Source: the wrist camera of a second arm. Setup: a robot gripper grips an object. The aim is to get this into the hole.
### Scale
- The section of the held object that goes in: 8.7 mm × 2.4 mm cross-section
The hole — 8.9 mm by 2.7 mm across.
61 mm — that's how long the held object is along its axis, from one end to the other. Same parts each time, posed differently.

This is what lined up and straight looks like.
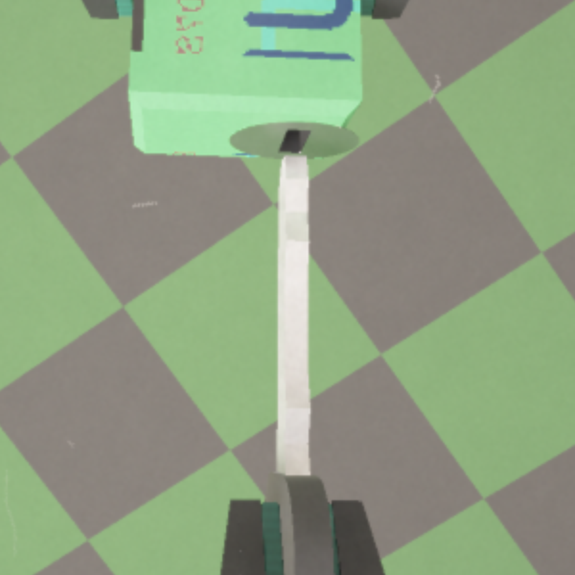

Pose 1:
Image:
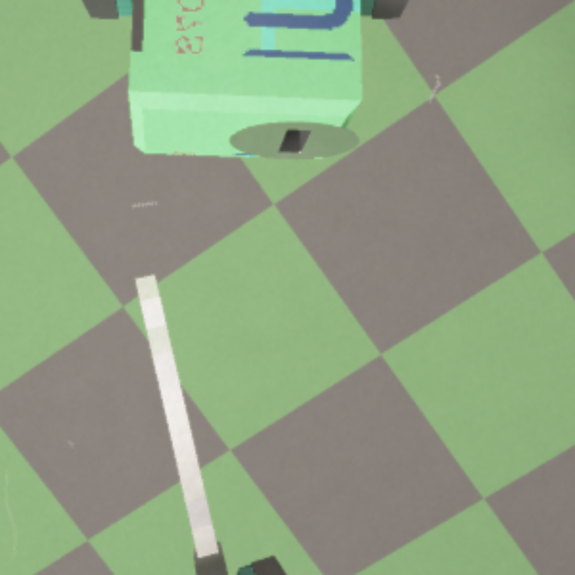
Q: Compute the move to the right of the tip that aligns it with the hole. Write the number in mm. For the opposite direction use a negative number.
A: 17.3
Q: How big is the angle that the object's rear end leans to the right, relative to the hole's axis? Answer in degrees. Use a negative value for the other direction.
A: 15
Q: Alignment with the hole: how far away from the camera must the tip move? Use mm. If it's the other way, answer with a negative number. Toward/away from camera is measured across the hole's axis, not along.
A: -18.5
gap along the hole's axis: 13.0 mm

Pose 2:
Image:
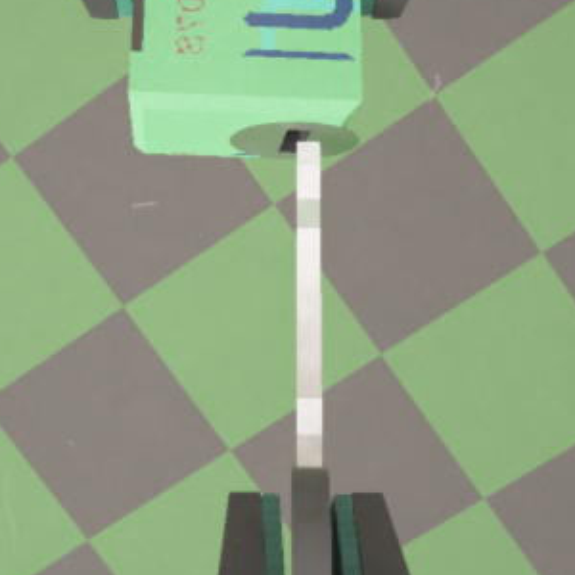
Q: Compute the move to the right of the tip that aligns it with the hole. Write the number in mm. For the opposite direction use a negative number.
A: -1.6
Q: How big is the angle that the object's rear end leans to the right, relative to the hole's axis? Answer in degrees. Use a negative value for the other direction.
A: 0
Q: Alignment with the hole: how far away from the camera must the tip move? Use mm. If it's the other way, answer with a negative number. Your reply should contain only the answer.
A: 2.3
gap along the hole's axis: 1.2 mm

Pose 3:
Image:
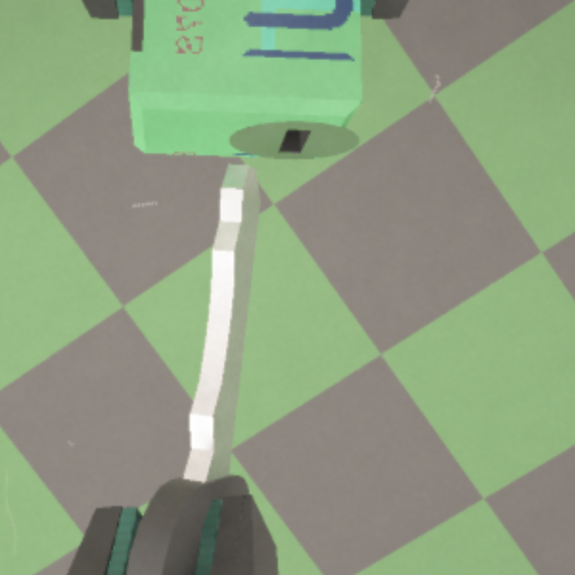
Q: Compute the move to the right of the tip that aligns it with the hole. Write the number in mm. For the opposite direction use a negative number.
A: 5.8
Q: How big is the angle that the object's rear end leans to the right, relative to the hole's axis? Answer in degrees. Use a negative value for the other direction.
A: -6
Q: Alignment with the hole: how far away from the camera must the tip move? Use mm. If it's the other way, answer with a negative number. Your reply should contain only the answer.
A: -0.3
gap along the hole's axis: 3.0 mm
